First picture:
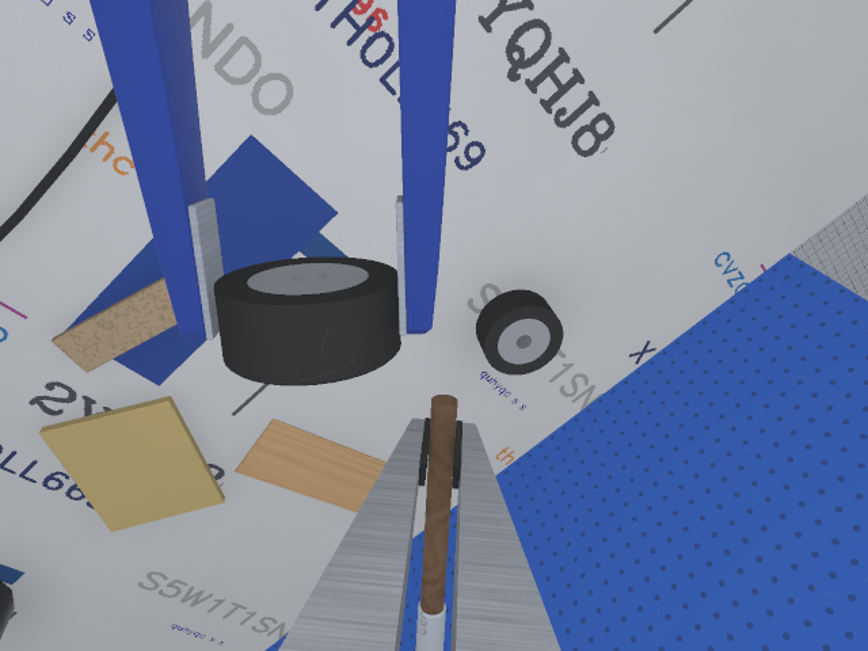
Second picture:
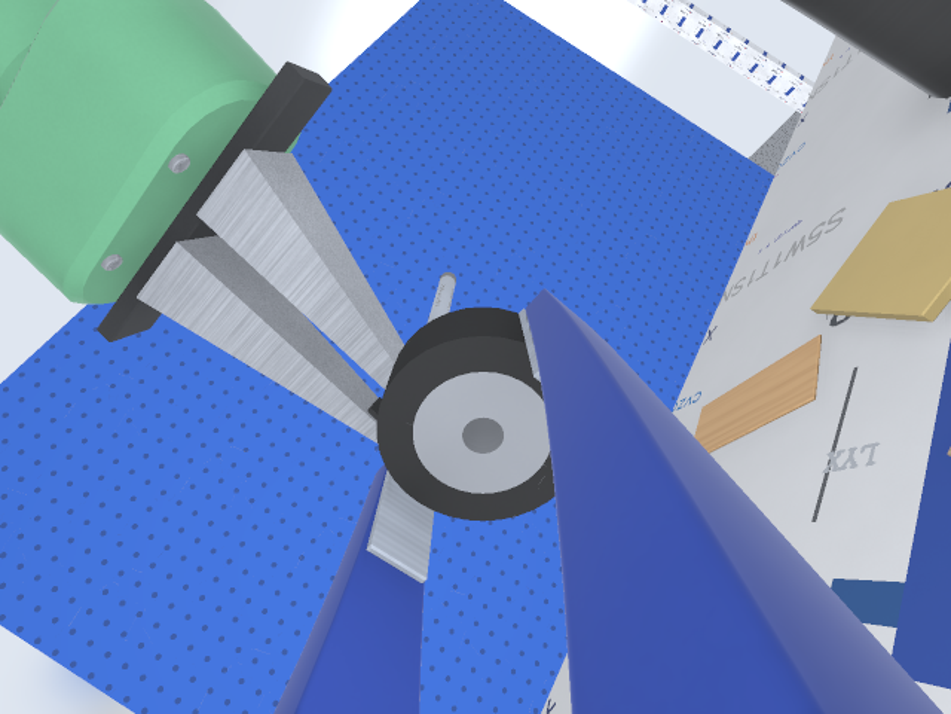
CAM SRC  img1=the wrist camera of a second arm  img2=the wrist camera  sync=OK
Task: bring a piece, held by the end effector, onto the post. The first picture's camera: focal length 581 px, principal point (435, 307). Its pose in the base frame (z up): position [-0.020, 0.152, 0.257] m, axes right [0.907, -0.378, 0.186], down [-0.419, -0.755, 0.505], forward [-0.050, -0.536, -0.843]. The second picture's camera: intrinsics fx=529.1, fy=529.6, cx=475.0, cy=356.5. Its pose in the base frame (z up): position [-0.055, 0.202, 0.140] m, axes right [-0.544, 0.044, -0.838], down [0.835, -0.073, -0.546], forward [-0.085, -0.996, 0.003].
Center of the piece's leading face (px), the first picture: (314, 349)
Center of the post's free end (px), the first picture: (444, 400)
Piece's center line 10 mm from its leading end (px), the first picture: (311, 311)
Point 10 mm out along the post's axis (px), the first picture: (446, 364)
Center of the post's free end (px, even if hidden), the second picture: (405, 448)
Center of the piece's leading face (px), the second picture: (482, 393)
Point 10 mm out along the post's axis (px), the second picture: (399, 471)
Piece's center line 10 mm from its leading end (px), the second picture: (482, 414)
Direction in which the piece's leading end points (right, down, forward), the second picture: [0.00, -0.39, 0.92]
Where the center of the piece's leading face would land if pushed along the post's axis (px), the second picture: (483, 368)
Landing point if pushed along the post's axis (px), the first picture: (315, 396)
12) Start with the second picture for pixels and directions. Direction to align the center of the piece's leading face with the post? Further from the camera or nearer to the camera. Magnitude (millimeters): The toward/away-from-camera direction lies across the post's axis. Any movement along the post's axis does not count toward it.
Further, 28.5 mm
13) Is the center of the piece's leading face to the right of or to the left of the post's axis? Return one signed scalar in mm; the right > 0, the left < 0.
16.9
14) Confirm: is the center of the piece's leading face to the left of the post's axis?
No
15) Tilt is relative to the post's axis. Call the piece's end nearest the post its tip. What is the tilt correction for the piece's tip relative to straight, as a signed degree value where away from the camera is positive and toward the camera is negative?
-3°
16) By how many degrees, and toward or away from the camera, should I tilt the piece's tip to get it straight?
3 degrees, toward the camera.
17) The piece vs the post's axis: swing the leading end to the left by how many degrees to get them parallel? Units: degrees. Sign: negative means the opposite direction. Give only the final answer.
-1
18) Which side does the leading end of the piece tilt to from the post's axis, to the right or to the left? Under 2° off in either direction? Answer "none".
none
